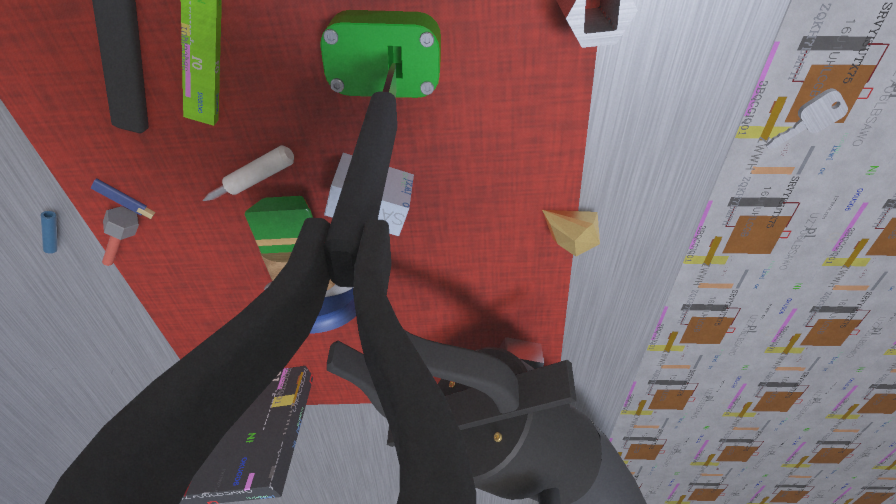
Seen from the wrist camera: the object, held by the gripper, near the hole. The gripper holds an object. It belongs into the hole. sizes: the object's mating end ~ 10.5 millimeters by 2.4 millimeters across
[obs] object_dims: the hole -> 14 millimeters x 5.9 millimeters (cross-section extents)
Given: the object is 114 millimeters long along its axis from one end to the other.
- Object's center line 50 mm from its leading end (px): x=378, y=136
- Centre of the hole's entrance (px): x=395, y=62
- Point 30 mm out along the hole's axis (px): x=387, y=90
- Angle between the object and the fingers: 4 deg
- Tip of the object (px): x=394, y=74

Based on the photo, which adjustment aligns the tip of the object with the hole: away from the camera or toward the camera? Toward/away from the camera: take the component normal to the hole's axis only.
Away

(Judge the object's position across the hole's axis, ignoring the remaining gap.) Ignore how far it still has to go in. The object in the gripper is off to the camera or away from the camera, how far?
To the camera, 2.3 mm.
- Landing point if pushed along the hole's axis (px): x=399, y=58
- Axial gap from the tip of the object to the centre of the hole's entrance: 18.8 mm
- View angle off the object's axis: 24 deg

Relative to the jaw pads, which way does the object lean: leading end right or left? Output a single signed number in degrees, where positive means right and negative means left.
1
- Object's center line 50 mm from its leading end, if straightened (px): x=379, y=131

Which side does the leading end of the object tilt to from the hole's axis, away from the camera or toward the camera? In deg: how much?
Toward, 2 deg

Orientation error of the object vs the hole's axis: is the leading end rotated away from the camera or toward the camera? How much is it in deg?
Toward, 2 deg
